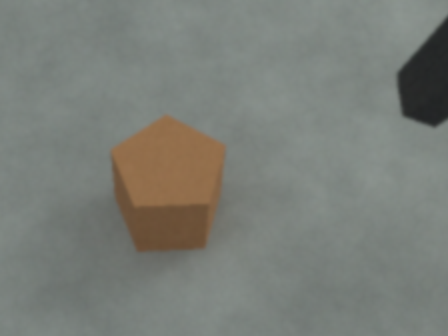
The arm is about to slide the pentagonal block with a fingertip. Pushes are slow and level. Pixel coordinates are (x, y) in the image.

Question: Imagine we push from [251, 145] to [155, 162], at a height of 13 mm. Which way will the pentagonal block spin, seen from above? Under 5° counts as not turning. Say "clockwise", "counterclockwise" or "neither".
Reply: counterclockwise
